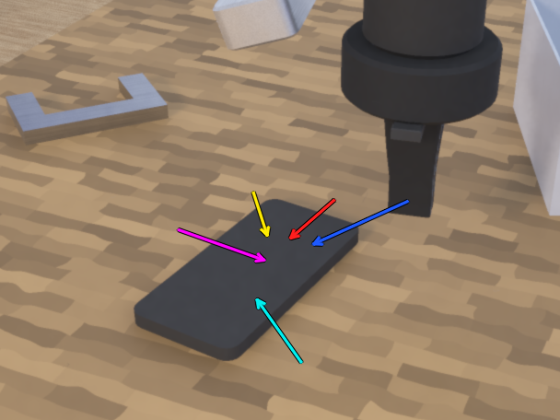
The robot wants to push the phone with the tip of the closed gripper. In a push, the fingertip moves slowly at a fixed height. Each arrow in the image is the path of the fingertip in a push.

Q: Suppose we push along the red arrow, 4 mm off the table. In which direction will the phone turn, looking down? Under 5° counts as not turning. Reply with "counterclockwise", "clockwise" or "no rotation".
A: no rotation
